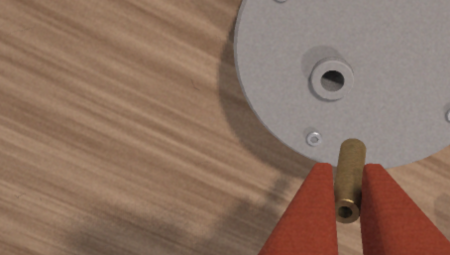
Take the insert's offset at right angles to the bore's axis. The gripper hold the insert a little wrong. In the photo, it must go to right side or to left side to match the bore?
Left side

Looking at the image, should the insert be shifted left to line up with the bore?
Yes

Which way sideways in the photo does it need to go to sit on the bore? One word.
left

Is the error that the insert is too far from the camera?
Yes

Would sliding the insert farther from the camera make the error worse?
Yes

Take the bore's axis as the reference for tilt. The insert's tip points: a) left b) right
b

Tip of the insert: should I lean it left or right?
Left.

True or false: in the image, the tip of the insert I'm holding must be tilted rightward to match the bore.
False
